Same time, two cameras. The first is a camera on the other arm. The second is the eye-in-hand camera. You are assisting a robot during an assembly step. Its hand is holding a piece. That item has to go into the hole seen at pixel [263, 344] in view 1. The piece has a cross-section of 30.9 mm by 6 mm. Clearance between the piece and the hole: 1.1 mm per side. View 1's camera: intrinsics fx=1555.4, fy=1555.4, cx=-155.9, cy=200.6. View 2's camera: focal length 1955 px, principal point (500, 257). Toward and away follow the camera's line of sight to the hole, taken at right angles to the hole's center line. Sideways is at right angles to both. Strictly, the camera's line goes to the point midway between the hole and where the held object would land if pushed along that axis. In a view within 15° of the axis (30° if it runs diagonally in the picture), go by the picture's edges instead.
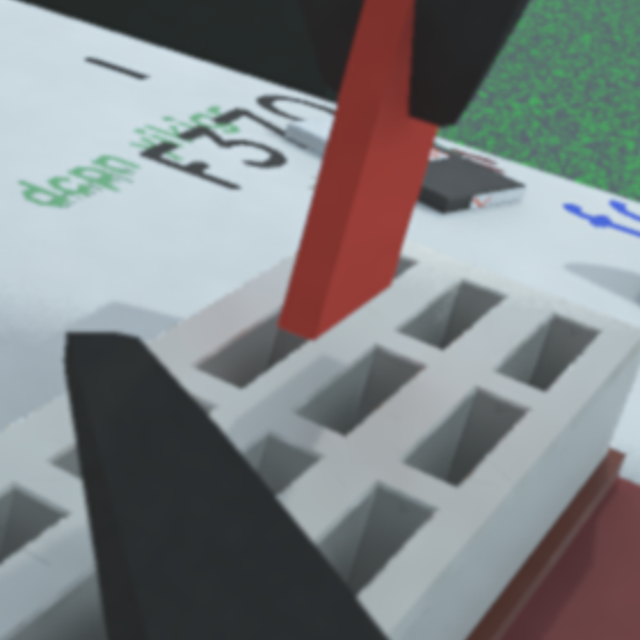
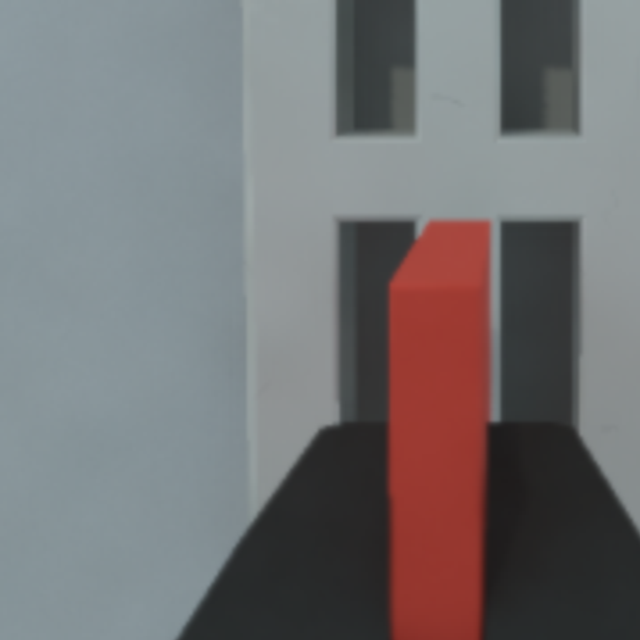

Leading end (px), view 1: (336, 306)
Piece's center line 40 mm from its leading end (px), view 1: (405, 62)
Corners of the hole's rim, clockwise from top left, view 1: (193, 366), (283, 306), (328, 325), (241, 387)
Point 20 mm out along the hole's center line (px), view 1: (294, 231)
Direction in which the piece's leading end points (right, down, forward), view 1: [-0.13, 0.91, 0.38]
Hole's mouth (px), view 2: (377, 382)
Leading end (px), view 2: (461, 378)
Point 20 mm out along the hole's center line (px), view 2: (364, 417)
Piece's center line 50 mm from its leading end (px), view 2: (441, 484)
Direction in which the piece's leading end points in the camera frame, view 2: [0.01, -0.09, 1.00]
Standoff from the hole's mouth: 10.1 mm
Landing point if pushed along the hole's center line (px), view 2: (463, 363)
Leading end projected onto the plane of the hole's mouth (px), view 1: (319, 362)
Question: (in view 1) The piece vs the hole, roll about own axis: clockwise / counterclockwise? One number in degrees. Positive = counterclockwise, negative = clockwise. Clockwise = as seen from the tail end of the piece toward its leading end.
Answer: 0
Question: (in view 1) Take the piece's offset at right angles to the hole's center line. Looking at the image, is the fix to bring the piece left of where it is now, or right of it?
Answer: The fix is to bring it left.
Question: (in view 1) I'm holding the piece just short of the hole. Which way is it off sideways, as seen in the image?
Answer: Right.
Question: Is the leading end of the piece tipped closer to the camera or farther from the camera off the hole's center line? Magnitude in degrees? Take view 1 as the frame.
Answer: 0 deg
